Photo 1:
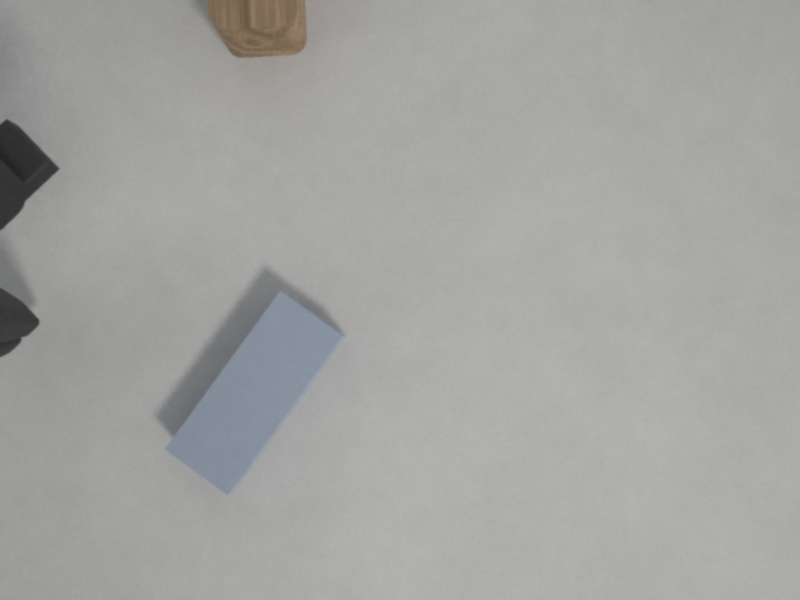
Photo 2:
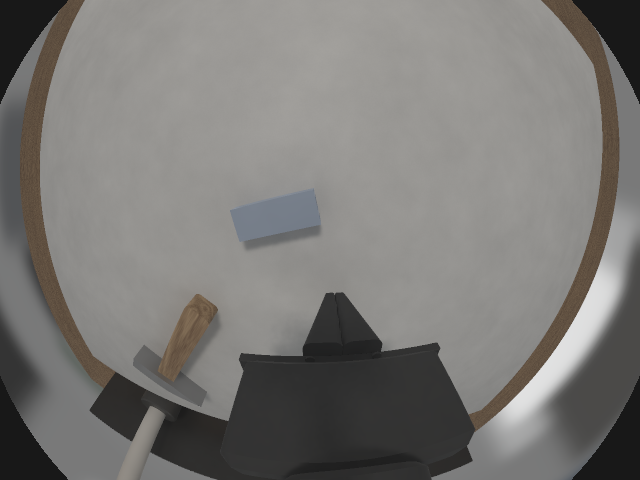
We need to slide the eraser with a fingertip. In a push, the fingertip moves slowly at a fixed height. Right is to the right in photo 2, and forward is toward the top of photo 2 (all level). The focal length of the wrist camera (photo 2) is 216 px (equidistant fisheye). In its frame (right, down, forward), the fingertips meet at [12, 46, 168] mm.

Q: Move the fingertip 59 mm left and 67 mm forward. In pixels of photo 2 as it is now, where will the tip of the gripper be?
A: [252, 215]

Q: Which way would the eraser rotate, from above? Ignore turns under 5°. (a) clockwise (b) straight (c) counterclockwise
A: a
